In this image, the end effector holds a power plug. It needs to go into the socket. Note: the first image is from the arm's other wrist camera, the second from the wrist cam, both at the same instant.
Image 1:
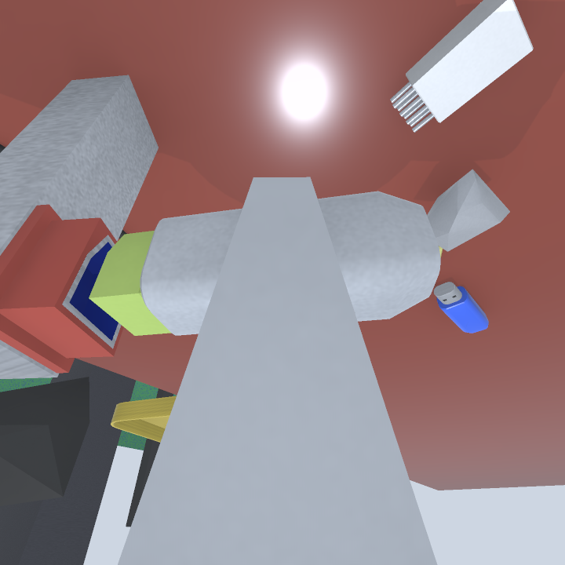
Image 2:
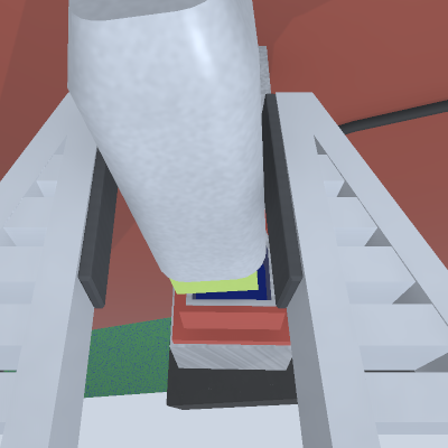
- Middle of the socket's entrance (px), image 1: (107, 288)
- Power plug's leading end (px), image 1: (125, 282)
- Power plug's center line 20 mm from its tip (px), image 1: (239, 270)
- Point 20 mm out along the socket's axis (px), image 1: (217, 282)
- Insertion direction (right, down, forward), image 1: [-1.00, 0.05, 0.06]
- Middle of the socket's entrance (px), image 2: (230, 257)
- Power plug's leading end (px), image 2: (215, 249)
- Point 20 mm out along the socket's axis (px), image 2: (230, 194)
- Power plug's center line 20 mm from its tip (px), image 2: (199, 180)
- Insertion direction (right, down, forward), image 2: [0.07, 0.58, 0.81]
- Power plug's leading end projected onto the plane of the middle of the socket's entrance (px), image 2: (216, 261)
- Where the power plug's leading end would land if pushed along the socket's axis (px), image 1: (98, 283)
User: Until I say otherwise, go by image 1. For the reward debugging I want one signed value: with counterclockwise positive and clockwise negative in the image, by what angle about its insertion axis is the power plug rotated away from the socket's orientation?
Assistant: 2°
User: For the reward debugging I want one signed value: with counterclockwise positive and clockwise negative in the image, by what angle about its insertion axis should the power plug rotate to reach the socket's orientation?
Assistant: -2°
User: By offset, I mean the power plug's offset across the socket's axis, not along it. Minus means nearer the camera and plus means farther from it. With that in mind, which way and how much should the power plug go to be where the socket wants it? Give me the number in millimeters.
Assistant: +2.3 mm
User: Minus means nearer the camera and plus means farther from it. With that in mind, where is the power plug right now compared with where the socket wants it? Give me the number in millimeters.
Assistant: -2.3 mm
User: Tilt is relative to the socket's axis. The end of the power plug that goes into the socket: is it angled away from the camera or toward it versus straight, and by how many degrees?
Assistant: Away from the camera, 3°
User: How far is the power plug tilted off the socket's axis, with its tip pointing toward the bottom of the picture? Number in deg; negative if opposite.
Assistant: 3
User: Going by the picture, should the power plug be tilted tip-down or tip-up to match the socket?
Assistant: tip-up
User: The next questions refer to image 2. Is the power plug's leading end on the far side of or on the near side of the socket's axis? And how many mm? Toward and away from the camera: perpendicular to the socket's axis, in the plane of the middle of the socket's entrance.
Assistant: 0.7 mm to the near side
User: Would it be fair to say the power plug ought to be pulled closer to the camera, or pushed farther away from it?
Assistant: pushed
